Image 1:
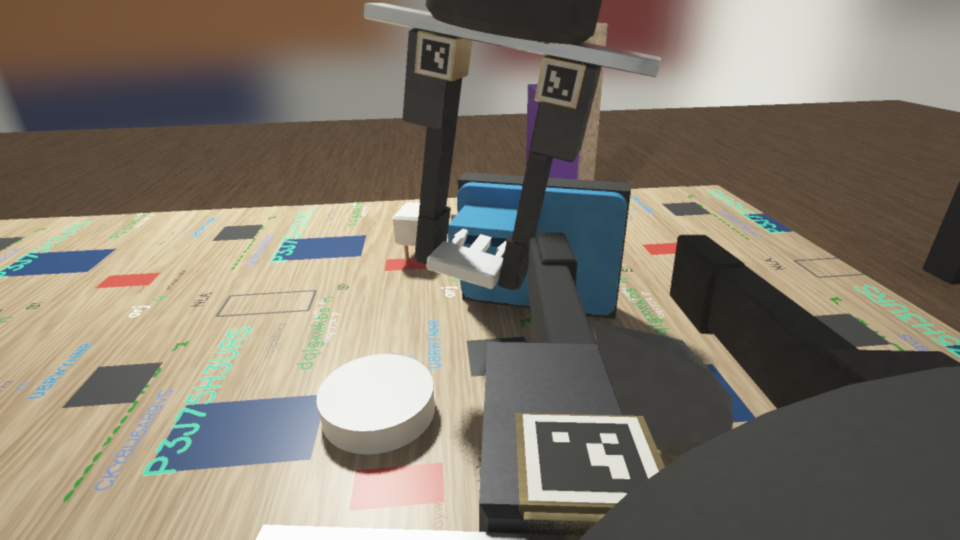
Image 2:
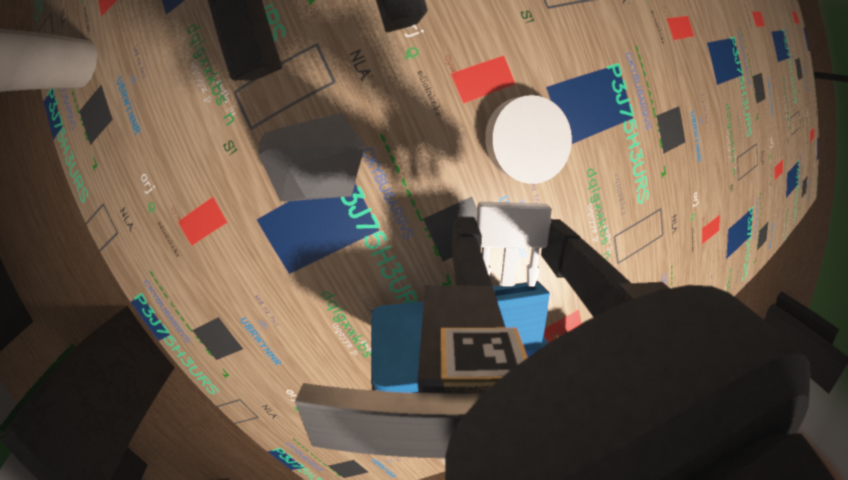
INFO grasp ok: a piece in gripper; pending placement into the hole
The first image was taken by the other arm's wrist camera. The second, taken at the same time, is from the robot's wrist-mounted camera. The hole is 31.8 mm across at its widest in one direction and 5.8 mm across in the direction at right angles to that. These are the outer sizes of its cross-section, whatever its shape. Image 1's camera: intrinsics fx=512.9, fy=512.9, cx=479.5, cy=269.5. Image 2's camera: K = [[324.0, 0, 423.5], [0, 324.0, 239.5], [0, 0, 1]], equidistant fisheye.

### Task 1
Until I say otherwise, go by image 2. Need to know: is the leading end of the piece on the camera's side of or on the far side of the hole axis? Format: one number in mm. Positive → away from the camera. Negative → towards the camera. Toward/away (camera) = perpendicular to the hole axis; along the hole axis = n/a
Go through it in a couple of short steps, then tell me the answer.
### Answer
Image 2: leading end at (507, 283), hole at (509, 291)
Image 1: leading end at (485, 239), hole at (482, 240)
Let g be the gap along the axis, d the offset away from image 2's camera, and s the offset to the right in image 2
s ≈ -1.7 mm
In image 2 it looks 3.6 mm out along the axis: 0.87 g + 0.49 d = 3.6
In image 1 it looks -1.5 mm out along the axis: 0.48 g + 0.87 d + 0.12 s = -1.5
Solving: g = 7.2 mm, d = -5.5 mm
Answer: -5.5
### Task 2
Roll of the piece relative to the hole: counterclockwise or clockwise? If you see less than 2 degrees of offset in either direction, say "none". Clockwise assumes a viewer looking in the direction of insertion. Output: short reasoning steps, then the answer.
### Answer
Across its leading end, its midline runs from (479, 283) to (533, 283)
Matched to the hole, that would run from (480, 286) to (531, 281)
So it's rolled about 10° clockwise
Answer: Clockwise
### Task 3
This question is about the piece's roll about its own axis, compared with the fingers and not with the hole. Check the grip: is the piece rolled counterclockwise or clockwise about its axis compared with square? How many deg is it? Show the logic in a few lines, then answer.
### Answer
Across its leading end, its midline runs from (479, 283) to (533, 283)
Square in the fingers, that would run from (479, 283) to (533, 283)
So it's rolled about 0°
Answer: 0 degrees
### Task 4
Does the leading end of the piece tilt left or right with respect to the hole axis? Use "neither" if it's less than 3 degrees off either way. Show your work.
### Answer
Leading end at (507, 283)
30 mm back along its center line: (513, 226)
If it were straight, that would be at (510, 227)
The difference has a component of 2.7 px right
At about 2.11 px/mm, that's 2.7 / 2.11 = 1.3 mm
Its tail end leans asin(1.3 / 30) = 2° that way, so its leading end points left
Answer: neither
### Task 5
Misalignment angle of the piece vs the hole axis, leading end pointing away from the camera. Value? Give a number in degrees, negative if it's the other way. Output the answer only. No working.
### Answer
-1
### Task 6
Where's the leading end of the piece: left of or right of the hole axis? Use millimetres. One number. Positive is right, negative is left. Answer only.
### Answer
-1.7
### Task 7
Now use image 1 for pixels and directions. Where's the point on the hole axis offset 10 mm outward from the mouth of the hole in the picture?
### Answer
(477, 248)
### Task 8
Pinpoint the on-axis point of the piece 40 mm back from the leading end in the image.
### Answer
(460, 272)
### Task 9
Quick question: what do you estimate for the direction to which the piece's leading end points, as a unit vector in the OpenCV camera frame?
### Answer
[0.31, -0.44, 0.84]
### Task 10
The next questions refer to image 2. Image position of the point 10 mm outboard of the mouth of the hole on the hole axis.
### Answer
(511, 274)
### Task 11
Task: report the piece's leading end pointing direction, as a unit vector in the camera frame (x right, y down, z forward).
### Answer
[0.00, 0.94, 0.34]
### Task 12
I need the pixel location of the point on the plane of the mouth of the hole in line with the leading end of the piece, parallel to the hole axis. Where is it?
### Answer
(506, 296)
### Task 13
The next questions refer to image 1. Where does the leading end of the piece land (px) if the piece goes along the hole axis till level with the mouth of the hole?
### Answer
(488, 234)
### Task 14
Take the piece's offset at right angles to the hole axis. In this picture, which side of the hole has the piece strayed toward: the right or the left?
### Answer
It has strayed toward the right.
